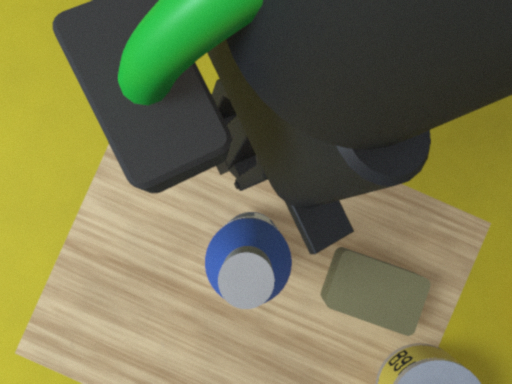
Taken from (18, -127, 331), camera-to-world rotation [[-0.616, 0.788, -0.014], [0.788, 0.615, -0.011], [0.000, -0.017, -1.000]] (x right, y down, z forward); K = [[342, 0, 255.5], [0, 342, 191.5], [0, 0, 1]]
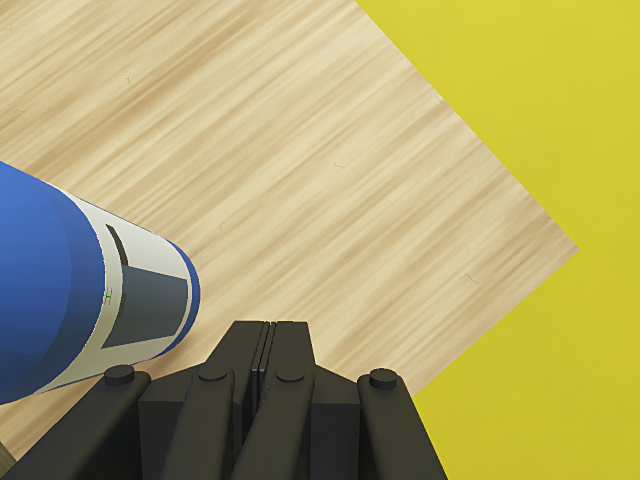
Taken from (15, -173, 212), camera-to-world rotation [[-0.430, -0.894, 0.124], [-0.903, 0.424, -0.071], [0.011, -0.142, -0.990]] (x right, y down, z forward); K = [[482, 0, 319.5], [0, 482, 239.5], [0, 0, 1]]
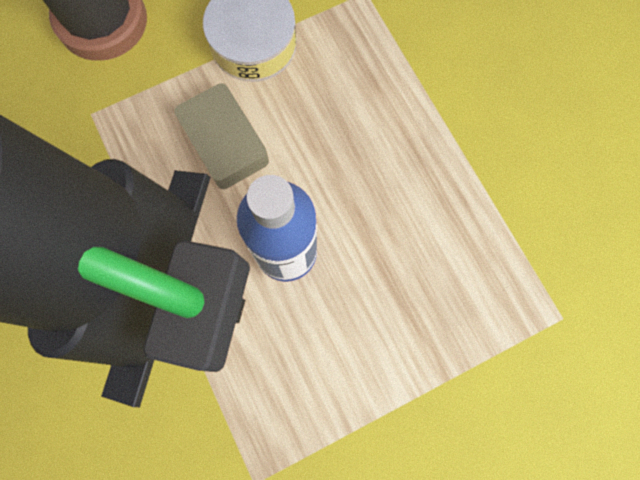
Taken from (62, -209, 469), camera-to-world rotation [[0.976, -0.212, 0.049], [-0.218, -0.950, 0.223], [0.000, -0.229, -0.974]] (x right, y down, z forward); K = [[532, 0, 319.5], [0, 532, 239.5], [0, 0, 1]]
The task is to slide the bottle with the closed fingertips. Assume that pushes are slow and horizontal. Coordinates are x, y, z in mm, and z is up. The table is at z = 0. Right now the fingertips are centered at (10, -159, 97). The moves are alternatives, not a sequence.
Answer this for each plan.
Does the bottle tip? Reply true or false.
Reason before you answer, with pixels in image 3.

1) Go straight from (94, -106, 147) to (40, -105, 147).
Center of mass: (281, 233)
Path: (333, 190) to (251, 207)
The push is 147 mm up, and the edge of the base is 28 mm past the center of mass.
Tipping takes table friction over about 0.2, and most tables have more.
Answer: true

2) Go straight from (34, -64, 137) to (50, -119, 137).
Center of mass: (281, 233)
Path: (232, 156) to (272, 229)
The push is 137 mm up, and the edge of the base is 28 mm past the center of mass.
Tipping takes table friction over about 0.2, and most tables have more.
Answer: true
